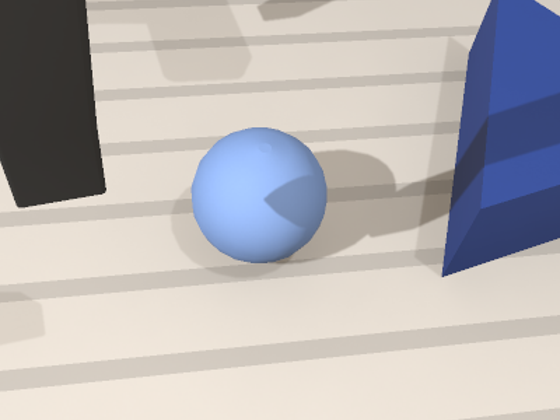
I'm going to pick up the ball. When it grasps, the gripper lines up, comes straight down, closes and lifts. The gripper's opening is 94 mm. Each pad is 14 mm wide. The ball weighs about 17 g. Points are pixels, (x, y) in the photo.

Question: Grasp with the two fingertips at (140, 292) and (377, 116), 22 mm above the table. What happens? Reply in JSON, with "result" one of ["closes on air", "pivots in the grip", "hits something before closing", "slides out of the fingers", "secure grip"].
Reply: {"result": "secure grip"}
